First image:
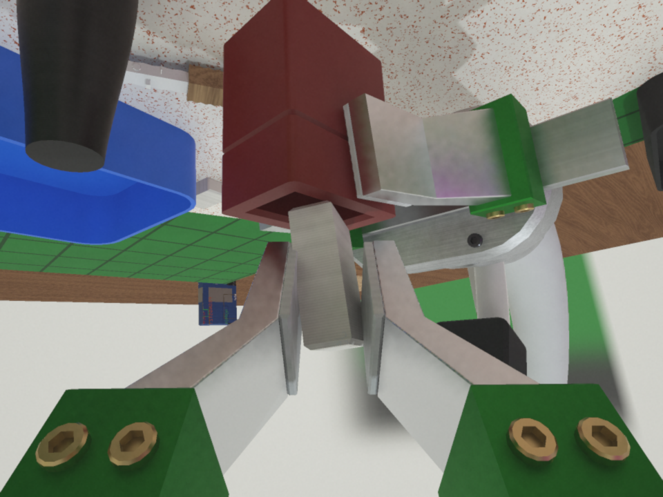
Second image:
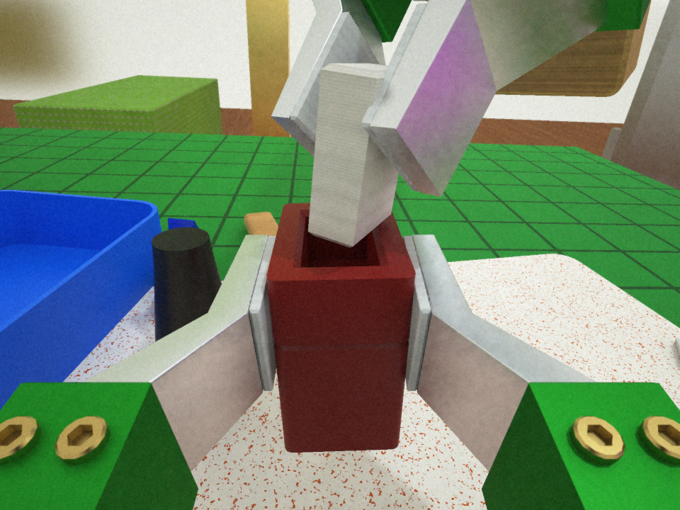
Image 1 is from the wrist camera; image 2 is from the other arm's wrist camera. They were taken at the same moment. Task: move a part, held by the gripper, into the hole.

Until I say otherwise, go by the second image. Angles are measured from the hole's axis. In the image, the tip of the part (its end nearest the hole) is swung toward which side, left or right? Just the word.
left
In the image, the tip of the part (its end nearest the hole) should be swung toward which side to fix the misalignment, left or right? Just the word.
right
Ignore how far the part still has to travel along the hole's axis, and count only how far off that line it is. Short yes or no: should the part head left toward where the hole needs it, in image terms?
Yes
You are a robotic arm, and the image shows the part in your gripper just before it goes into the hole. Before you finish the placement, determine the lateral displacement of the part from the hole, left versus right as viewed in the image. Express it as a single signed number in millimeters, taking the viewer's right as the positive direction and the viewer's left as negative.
+3 mm
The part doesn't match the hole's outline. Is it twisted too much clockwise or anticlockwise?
clockwise
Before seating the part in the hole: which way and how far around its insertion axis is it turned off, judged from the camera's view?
clockwise 29°
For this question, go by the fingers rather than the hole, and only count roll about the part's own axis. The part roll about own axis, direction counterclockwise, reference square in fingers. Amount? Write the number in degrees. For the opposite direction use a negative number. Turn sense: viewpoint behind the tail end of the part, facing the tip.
14
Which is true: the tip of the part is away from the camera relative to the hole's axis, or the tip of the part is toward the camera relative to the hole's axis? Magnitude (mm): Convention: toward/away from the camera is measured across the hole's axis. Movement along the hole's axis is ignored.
0 mm
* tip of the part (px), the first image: [320, 218]
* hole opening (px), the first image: [312, 215]
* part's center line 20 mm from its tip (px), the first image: [332, 298]
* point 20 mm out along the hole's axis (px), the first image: [316, 294]
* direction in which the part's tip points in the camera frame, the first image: [-0.14, -0.95, 0.30]
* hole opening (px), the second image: [338, 233]
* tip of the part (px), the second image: [352, 226]
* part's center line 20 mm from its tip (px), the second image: [365, 131]
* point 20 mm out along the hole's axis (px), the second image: [337, 139]
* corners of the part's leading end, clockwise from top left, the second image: [314, 235], [353, 209], [384, 218], [349, 247]
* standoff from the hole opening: 2 mm
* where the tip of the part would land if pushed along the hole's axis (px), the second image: [352, 233]
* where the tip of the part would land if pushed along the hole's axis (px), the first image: [320, 211]
